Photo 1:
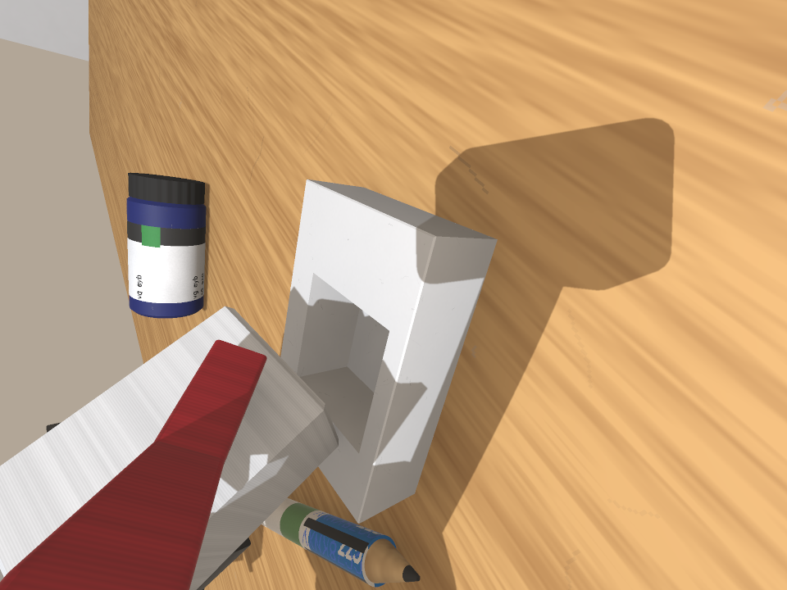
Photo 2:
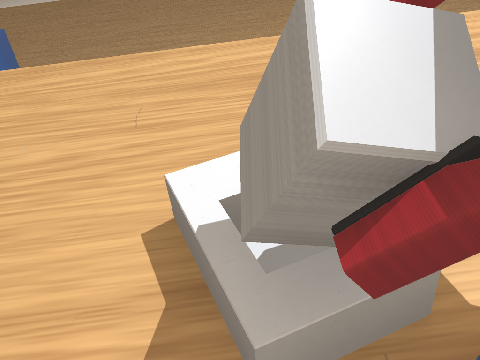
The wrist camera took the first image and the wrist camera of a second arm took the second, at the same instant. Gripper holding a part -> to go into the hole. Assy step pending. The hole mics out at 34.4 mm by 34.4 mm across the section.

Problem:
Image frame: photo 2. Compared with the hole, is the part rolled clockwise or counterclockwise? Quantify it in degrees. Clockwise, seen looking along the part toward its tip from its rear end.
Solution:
21 degrees clockwise

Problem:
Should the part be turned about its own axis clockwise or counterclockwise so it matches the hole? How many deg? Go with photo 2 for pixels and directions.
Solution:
21 degrees counterclockwise

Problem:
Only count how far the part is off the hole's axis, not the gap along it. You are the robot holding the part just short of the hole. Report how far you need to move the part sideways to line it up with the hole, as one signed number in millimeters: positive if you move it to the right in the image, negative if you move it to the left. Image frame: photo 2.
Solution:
-2 mm
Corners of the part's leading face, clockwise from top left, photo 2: (243, 132), (344, 143), (356, 244), (244, 238)
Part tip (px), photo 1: (290, 378)
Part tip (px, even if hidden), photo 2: (298, 187)
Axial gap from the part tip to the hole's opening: 0.012 m
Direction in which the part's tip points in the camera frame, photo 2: [-0.22, 0.39, 0.89]
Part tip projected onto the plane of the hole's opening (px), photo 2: (299, 220)
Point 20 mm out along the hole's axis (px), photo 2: (291, 157)
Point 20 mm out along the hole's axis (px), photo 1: (260, 372)
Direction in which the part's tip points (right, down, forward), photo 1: [0.69, -0.60, 0.40]
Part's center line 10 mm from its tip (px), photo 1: (256, 408)

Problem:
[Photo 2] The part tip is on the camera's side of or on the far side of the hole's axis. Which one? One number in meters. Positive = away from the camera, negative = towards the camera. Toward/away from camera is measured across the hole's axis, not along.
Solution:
-0.003

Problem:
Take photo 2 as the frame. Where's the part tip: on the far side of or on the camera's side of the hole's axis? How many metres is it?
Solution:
0.003 m to the camera's side

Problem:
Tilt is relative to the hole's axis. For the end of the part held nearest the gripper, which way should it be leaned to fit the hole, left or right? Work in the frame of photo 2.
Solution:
left

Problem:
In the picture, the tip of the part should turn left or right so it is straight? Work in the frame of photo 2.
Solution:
right

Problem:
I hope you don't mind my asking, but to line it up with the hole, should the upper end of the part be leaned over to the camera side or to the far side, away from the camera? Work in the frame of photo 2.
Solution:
Far side

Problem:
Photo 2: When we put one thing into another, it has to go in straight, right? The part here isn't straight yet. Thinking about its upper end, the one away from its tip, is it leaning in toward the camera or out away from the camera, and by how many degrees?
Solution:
In toward the camera, 29 degrees.
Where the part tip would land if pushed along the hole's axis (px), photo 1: (332, 369)
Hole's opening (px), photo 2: (293, 213)
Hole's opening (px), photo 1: (334, 358)
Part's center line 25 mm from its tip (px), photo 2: (336, 145)

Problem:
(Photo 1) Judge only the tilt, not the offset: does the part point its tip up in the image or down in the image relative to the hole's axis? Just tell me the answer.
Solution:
Up

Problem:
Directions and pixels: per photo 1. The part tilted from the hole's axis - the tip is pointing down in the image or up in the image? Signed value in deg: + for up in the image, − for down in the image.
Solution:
30
